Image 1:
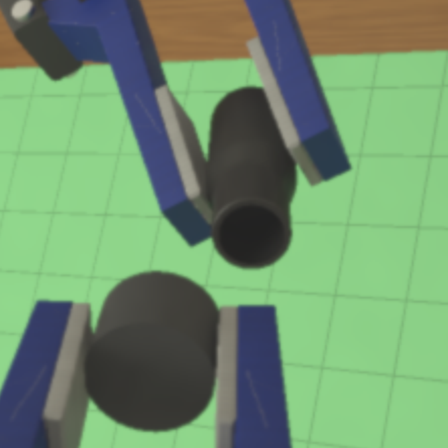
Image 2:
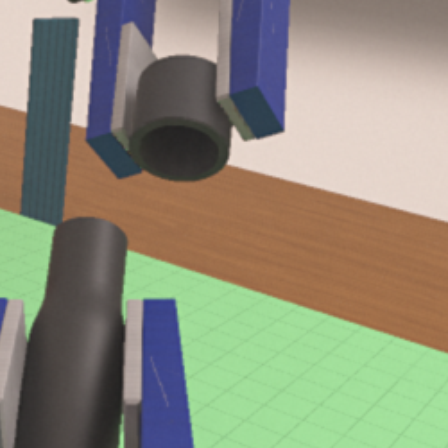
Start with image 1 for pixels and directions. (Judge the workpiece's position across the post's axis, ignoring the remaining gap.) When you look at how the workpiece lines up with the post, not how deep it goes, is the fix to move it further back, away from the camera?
No
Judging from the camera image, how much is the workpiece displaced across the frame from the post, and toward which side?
12.6 mm toward the left
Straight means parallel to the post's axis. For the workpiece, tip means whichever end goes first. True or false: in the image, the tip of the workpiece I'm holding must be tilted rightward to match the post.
False
